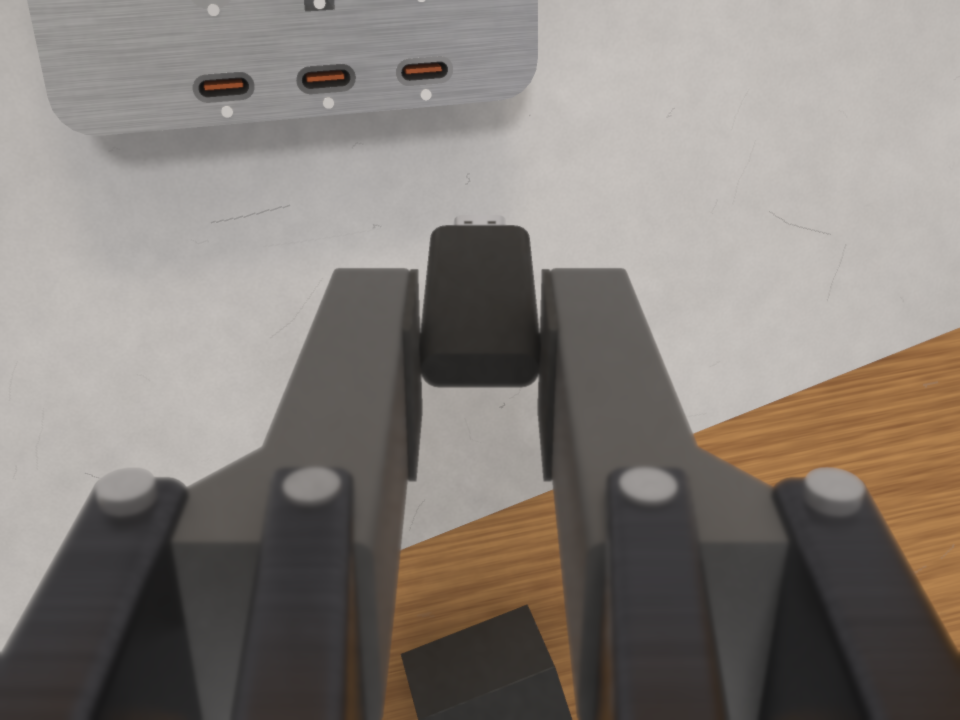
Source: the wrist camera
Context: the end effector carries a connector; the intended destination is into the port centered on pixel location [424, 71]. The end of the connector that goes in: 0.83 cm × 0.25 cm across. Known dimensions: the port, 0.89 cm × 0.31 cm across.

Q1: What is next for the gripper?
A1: Swing the connector's tail end 14.2 degrees right, pivoting on its tip. Move the connector 14.3 mm up in the image. Then guide it straight in.
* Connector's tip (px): [479, 222]
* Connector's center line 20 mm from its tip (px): [479, 275]
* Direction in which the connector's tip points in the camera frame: [0.00, -0.49, 0.87]
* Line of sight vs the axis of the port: 16.7 degrees
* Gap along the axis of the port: 43.1 mm
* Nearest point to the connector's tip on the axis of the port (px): [481, 132]
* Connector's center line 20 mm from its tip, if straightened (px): [514, 269]
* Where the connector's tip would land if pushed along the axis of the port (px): [424, 146]
